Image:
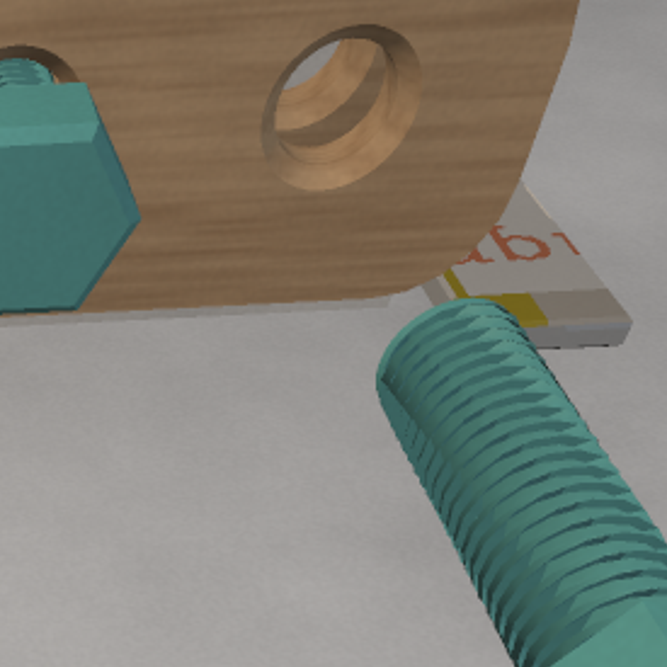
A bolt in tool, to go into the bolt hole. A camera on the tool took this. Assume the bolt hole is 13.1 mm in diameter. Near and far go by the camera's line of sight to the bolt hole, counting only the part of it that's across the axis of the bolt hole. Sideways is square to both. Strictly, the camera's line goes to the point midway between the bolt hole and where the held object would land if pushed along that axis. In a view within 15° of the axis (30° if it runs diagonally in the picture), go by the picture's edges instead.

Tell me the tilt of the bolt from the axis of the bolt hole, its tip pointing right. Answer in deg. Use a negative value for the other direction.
0

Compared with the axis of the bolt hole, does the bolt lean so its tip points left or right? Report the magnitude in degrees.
0°

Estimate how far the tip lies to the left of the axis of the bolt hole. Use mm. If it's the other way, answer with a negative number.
3

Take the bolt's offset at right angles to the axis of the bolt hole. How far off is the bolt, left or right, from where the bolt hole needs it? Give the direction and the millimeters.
3 mm left

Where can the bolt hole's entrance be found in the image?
(340, 111)

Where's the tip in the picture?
(444, 359)

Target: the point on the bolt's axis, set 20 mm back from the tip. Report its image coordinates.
(526, 498)

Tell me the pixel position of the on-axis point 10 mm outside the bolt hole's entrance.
(365, 150)

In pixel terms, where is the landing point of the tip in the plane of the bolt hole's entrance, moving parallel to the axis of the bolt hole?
(305, 122)

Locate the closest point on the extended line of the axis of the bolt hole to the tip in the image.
(490, 347)
